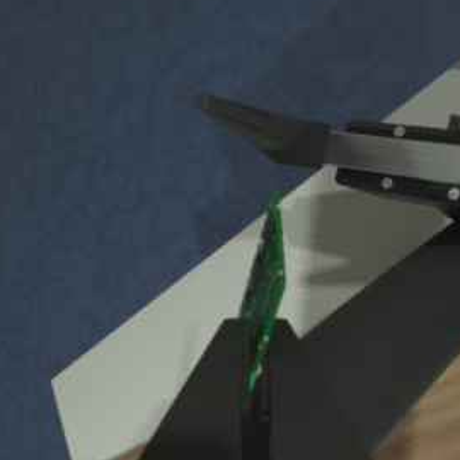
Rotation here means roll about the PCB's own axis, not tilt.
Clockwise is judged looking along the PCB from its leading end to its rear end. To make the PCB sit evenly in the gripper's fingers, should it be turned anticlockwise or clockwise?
clockwise
